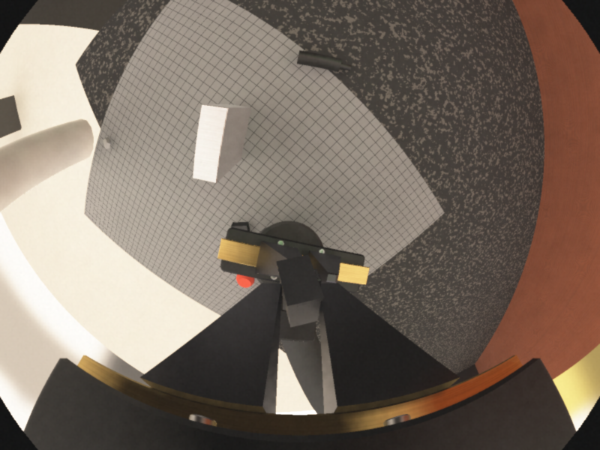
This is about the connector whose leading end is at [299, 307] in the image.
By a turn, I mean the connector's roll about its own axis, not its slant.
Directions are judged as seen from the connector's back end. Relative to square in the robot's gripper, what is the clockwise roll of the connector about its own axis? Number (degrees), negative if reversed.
-15
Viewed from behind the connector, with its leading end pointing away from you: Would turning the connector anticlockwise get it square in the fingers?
No
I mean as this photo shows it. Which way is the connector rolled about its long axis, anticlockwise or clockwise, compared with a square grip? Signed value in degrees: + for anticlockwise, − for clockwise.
15
